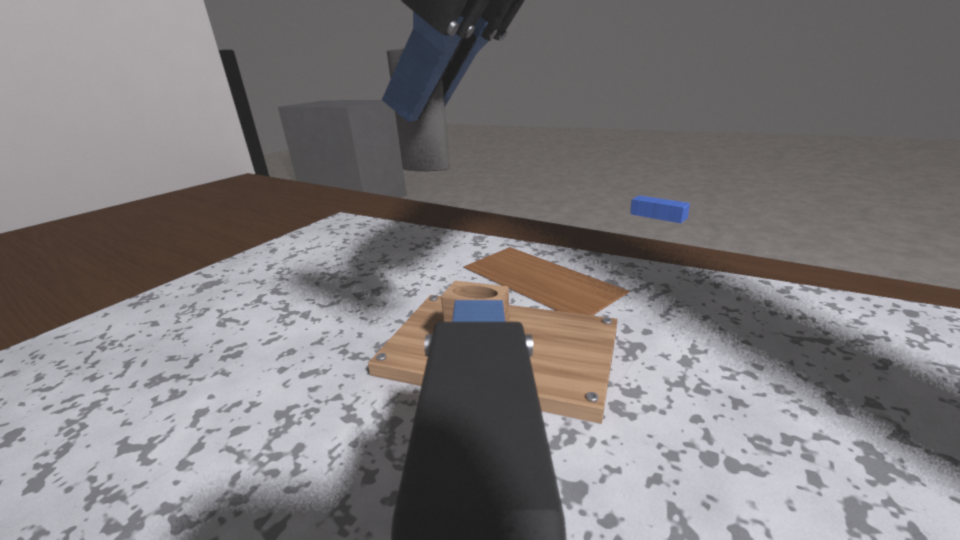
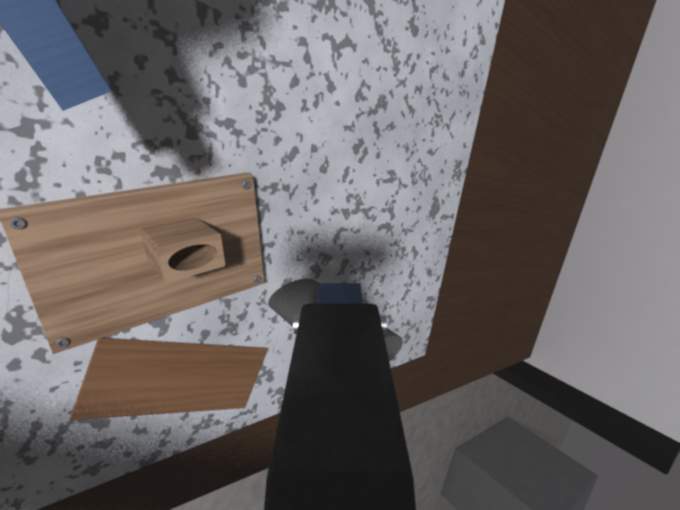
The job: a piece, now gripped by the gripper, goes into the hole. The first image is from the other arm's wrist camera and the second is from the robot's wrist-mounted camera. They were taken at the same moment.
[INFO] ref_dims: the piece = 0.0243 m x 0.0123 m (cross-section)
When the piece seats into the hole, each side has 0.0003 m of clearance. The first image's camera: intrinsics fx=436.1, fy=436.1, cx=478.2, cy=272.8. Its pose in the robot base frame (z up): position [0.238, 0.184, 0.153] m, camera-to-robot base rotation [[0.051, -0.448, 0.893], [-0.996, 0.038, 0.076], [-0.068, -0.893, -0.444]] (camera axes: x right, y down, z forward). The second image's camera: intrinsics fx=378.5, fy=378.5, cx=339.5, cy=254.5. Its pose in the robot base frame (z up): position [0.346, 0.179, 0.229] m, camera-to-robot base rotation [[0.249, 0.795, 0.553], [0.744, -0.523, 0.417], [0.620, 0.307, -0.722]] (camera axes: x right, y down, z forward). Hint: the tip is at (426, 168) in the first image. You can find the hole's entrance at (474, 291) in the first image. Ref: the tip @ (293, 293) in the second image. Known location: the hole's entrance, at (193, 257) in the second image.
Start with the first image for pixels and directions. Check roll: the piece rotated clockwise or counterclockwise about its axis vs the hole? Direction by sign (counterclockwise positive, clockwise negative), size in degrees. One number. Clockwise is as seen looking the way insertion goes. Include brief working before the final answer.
Across its tip, its midline runs from (404, 168) to (448, 168)
Matched to the hole, that would run from (404, 168) to (448, 168)
So it's rolled about 0°
Answer: 0
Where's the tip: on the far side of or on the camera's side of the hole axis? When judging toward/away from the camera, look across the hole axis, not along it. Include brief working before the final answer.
The first image: tip at (426, 168), hole at (474, 291)
The second image: tip at (293, 293), hole at (193, 257)
Let g be the gap along the axis, d the offset away from the first image's camera, and s the offset to the right in the first image
s ≈ -17.7 mm
In the first image it looks 59.6 mm out along the axis: 0.88 g + 0.48 d + 0.02 s = 59.6
In the second image it looks 38.5 mm out along the axis: 0.45 g + 0.89 d - 0.11 s = 38.5
Solving: g = 63.1 mm, d = 9.1 mm
Answer: far side
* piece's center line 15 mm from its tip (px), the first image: (422, 135)
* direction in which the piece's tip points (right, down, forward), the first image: [0.07, 0.91, 0.41]
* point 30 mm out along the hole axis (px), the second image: (216, 278)
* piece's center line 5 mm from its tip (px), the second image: (299, 298)
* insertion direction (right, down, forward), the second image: [-0.62, -0.31, 0.72]
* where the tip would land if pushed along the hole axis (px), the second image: (230, 248)
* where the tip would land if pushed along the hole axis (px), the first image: (440, 287)
